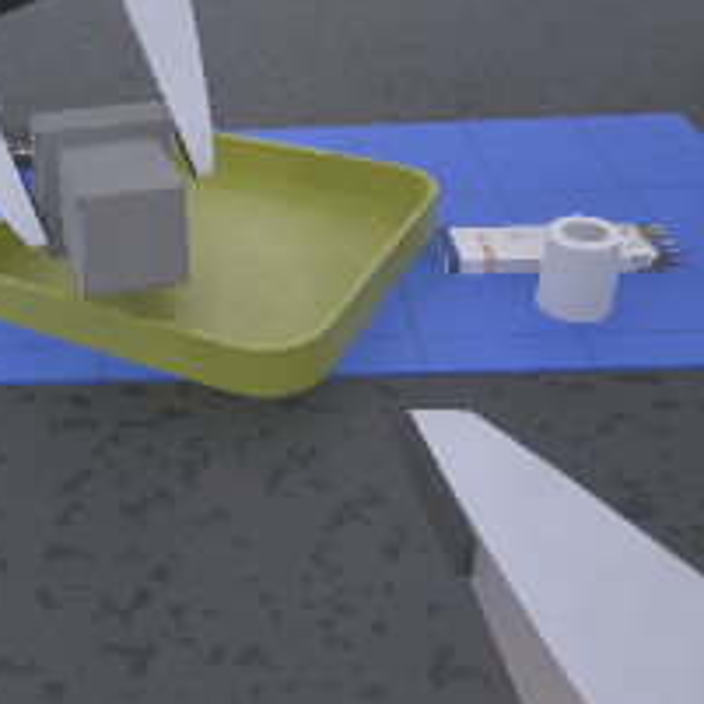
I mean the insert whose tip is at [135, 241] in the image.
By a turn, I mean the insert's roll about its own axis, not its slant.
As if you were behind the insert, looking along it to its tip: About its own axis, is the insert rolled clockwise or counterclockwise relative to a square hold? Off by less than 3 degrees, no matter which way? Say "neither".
Counterclockwise
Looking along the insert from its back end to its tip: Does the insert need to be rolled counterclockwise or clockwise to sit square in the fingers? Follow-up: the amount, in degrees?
18 degrees clockwise
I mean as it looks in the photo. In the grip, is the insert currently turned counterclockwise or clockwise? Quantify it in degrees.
18 degrees clockwise
